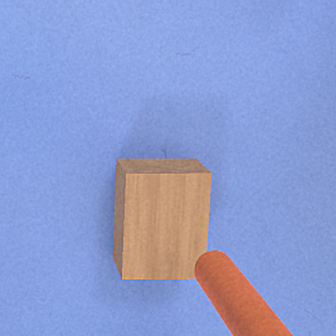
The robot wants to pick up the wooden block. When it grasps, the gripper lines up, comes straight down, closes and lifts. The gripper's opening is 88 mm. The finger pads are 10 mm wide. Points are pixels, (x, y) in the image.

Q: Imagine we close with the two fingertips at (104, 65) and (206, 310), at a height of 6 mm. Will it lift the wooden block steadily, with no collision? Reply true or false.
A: true
